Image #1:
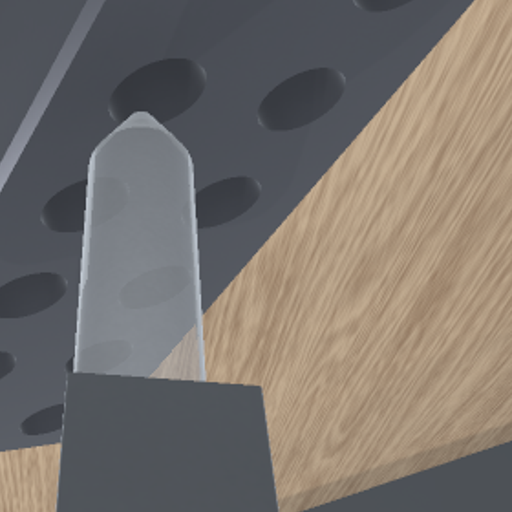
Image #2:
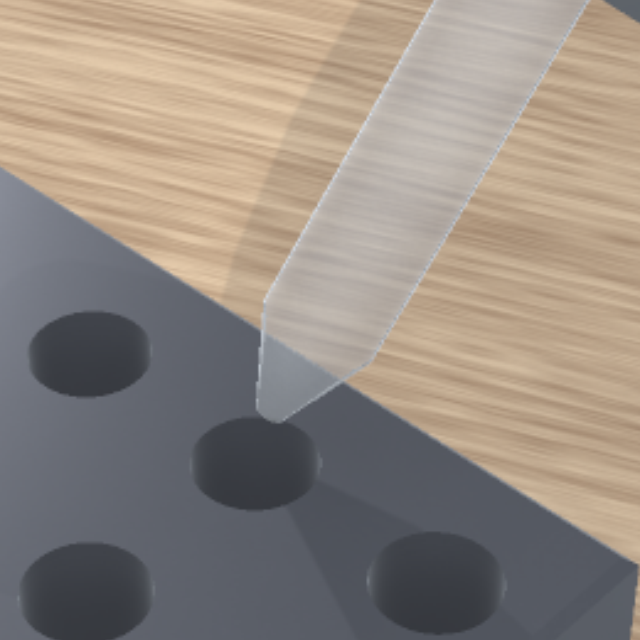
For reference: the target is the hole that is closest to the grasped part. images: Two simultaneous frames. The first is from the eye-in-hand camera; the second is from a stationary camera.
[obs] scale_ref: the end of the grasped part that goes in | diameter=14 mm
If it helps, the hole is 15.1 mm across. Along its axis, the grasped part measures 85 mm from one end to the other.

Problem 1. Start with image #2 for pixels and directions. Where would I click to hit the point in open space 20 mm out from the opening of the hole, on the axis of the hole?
(252, 335)
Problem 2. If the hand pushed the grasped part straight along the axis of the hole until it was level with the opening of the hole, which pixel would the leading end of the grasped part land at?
(269, 439)
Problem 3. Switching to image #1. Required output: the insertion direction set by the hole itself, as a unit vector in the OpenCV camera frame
[-0.33, -0.81, 0.49]
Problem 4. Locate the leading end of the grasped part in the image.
(141, 121)
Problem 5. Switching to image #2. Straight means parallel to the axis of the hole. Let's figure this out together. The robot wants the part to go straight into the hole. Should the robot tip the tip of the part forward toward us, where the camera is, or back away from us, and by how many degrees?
Back away from us, 12 degrees.
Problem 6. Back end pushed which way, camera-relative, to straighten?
Toward the camera.
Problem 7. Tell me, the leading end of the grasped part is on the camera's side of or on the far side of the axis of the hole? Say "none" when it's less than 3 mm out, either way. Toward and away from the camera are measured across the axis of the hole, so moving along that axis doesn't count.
Far side
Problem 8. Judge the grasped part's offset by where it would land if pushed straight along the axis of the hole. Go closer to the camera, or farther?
Closer.
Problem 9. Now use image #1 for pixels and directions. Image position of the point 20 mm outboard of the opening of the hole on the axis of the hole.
(207, 203)
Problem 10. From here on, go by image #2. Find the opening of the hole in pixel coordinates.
(255, 462)
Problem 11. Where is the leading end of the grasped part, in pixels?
(269, 412)
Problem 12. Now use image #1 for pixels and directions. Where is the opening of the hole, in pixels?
(157, 93)
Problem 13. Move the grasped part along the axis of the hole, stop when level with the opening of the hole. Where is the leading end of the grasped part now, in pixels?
(131, 98)
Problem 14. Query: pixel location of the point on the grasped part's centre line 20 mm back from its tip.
(140, 203)
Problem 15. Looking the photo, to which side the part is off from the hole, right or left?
Left
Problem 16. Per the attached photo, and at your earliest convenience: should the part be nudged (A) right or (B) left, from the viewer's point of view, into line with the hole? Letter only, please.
A
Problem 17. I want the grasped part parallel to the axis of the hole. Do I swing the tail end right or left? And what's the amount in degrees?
12° right
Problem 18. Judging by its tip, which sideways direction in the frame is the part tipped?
Right
